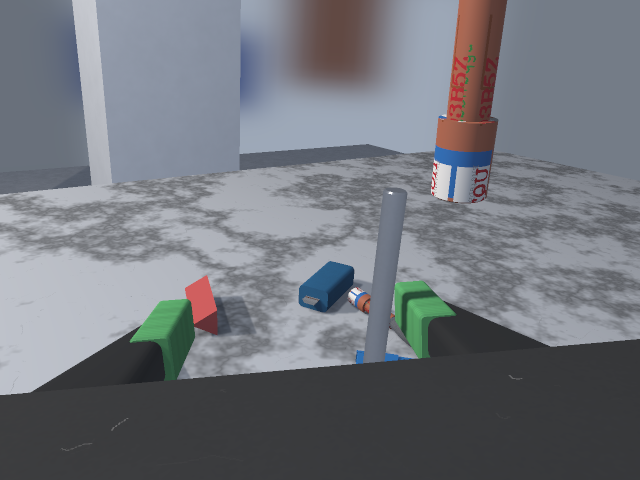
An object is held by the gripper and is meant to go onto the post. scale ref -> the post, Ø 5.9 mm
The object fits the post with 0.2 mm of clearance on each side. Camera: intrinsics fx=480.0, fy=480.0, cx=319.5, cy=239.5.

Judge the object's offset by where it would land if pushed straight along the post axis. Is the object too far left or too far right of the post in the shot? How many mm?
Right, 14.9 mm

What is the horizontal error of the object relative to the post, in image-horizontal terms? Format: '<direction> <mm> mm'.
right 14.9 mm

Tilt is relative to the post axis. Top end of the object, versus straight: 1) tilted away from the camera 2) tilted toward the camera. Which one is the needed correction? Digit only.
1

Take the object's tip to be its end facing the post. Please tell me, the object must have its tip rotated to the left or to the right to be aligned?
To the left.

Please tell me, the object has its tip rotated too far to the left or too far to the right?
Too far to the right.
